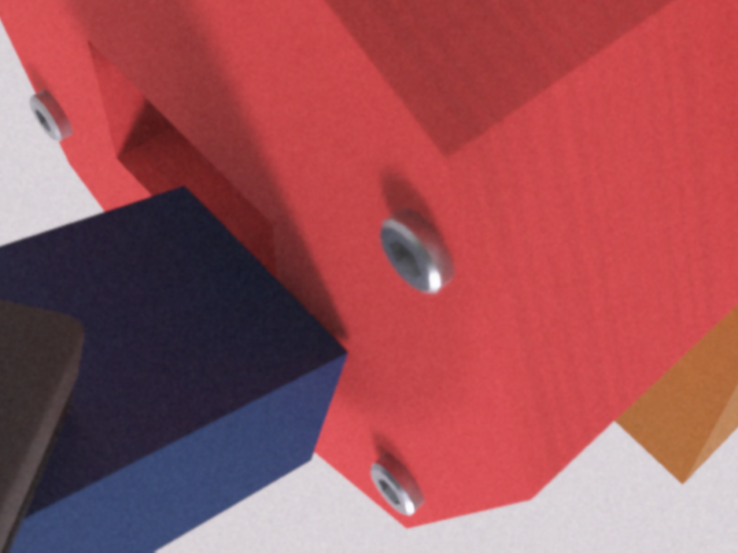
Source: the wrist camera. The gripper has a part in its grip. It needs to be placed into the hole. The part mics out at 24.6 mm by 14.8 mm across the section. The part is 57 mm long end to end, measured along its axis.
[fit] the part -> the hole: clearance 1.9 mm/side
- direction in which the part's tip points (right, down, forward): [0.63, -0.25, 0.73]
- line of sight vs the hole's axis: 74 degrees
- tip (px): (251, 319)
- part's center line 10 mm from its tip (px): (160, 360)
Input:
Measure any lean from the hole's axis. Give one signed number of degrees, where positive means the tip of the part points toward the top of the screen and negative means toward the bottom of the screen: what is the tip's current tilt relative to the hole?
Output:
-11
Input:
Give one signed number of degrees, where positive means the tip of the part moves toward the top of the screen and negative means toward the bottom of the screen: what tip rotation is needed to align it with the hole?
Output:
11
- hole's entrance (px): (185, 187)
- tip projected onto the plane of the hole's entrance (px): (273, 303)
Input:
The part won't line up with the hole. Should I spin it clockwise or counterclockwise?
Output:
Spin it 2° clockwise.
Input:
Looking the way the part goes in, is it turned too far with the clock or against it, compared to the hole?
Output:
Against it
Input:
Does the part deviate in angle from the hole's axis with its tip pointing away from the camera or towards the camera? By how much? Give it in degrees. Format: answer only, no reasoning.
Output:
16 degrees away
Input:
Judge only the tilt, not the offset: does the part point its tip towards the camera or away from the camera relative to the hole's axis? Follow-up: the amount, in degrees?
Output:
16 degrees away
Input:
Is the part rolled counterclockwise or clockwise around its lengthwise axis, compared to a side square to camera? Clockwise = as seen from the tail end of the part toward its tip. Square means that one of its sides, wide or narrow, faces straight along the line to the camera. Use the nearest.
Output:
counterclockwise
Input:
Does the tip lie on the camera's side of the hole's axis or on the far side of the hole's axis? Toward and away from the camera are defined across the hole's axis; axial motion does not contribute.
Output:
camera's side
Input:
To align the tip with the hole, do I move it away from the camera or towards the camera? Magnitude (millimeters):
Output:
2 mm away
